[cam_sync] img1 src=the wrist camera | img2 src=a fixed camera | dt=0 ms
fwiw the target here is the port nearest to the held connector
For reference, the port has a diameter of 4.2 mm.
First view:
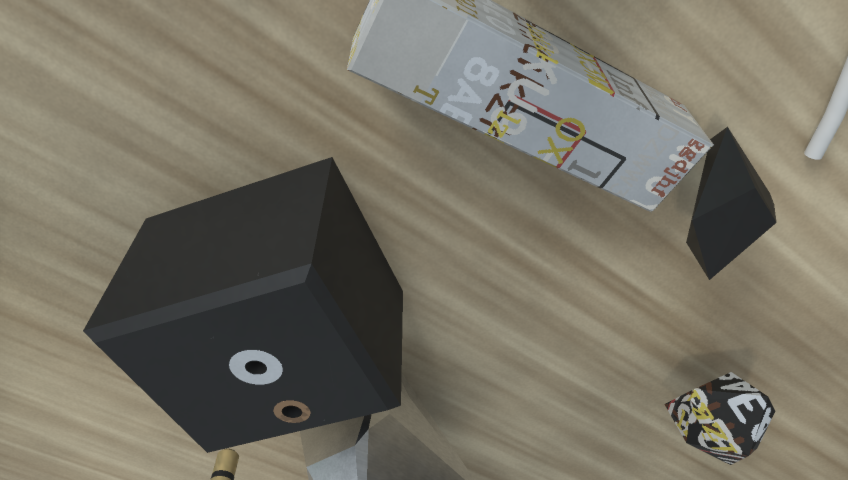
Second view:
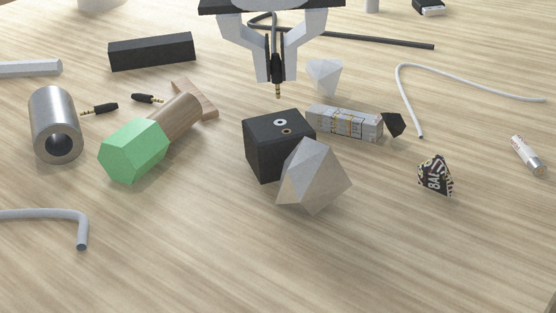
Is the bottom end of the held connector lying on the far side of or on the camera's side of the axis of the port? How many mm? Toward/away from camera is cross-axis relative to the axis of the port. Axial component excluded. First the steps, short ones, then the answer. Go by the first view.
The first view: tip at x=229, y=452, port at x=256, y=367
The second view: tip at x=278, y=98, port at x=280, y=122
Let g be the gap along the axis, d the offset away from the first view's camera, and s the offset to the right in the first view
s ≈ -0.9 mm
In the first view it looks 14.2 mm out along the axis: 0.78 g + 0.62 d = 14.2
In the second view it looks 18.2 mm out along the axis: 0.86 g - 0.47 d - 0.19 s = 18.2
Solving: g = 19.8 mm, d = -2.1 mm
Answer: camera's side, 2.1 mm
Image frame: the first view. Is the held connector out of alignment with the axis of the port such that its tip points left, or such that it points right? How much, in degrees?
0°
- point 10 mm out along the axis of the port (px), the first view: x=245, y=411
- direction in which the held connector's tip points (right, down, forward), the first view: [-0.01, -0.62, 0.78]
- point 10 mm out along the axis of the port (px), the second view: x=279, y=111
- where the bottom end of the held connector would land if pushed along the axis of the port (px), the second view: x=279, y=120
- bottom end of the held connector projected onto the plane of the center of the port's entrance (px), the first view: x=253, y=359
